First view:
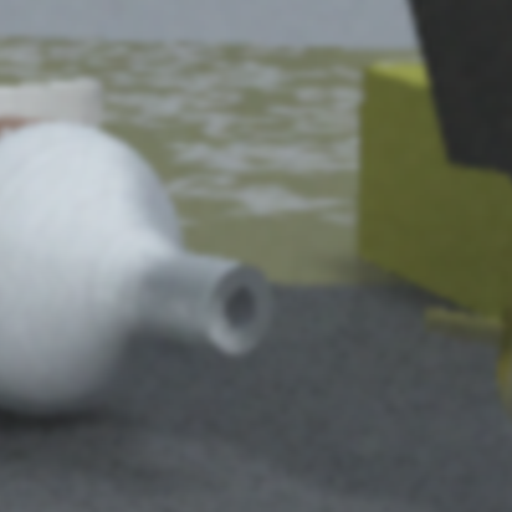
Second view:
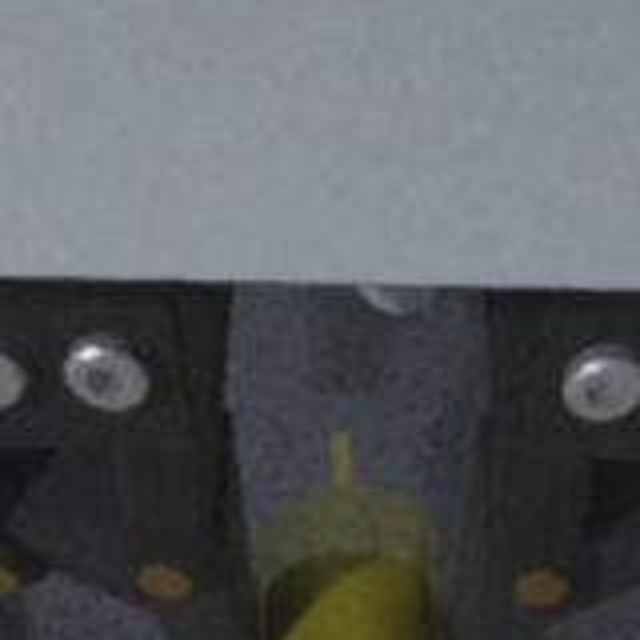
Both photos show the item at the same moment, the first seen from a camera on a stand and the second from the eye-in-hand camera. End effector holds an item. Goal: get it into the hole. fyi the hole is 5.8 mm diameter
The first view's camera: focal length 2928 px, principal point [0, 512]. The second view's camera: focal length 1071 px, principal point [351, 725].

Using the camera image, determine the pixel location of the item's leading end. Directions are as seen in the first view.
[428, 320]
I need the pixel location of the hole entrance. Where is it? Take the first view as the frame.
[240, 309]
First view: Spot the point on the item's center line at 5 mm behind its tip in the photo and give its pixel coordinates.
[463, 327]
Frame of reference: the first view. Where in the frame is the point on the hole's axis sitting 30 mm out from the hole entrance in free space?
[402, 342]
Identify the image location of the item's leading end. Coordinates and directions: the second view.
[339, 439]
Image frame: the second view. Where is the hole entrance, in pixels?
[397, 279]
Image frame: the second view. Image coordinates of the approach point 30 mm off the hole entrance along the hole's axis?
[368, 426]
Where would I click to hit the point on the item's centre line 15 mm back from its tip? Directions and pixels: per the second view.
[344, 534]
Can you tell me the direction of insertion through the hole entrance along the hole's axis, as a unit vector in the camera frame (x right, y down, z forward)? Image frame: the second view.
[0.15, -0.86, 0.49]
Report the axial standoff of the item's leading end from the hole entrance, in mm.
37.1
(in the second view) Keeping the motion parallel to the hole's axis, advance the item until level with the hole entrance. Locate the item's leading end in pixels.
[379, 252]
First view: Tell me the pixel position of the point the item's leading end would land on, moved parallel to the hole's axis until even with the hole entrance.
[225, 280]
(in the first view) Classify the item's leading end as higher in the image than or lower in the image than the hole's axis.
Higher
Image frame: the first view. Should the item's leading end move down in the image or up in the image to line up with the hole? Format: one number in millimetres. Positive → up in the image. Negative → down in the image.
-3.4
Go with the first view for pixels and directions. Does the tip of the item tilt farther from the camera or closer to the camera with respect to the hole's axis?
Closer
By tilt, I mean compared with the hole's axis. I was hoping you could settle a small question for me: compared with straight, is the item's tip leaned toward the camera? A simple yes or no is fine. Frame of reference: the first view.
Yes
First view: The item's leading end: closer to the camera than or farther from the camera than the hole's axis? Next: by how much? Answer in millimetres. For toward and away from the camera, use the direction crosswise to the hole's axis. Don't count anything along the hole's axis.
3.8 mm closer
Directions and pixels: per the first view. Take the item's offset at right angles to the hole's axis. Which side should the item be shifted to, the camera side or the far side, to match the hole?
The far side, 3.8 mm.
